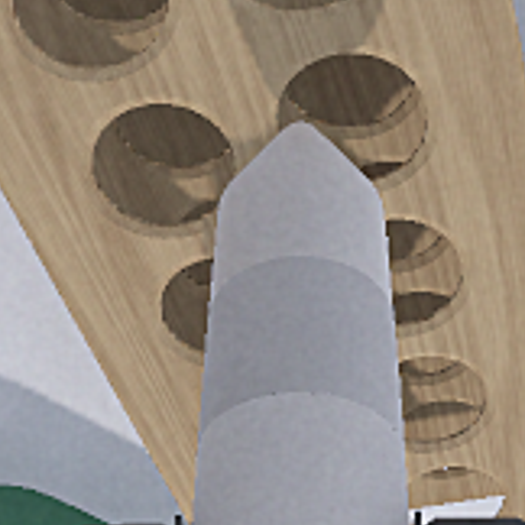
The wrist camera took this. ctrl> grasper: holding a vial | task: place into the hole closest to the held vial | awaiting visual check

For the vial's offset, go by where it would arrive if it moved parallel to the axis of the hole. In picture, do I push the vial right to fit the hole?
Yes
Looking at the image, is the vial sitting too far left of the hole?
Yes
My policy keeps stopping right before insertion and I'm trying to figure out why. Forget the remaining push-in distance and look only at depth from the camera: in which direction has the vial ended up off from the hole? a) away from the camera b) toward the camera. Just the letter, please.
a
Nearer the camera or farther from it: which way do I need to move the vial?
Nearer the camera.
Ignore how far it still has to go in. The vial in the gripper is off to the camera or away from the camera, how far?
Away from the camera, 1.3 mm.
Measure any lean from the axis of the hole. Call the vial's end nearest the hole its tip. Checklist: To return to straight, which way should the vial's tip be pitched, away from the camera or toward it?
The tip should be pitched 7° away from the camera.
